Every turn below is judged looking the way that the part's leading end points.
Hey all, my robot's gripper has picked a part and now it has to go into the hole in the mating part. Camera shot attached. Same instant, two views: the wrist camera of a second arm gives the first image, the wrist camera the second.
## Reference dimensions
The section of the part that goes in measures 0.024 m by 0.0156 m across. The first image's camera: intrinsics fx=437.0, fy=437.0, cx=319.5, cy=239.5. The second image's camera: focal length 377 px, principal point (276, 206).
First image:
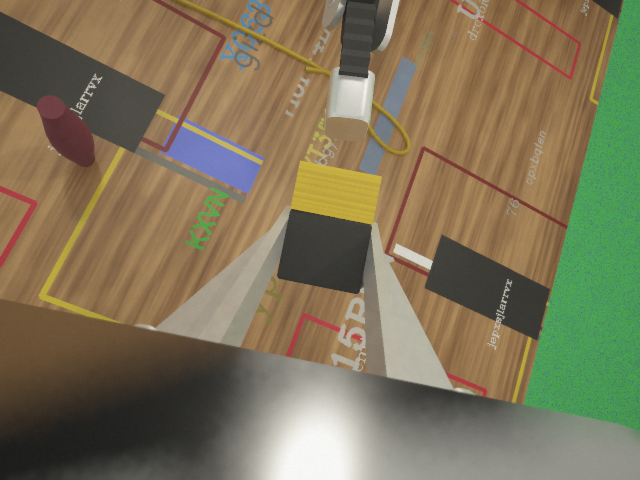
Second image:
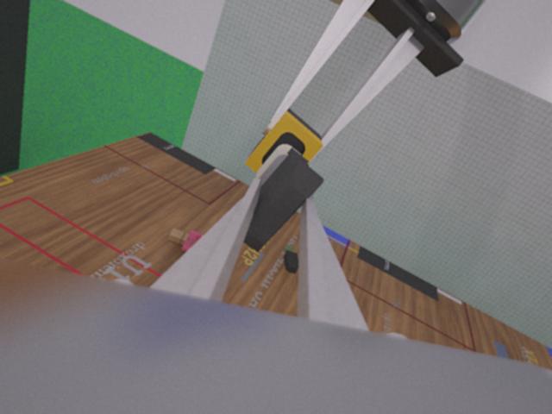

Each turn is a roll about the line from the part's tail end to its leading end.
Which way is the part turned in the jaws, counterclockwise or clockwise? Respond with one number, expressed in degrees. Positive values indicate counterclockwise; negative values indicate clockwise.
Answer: -29.2
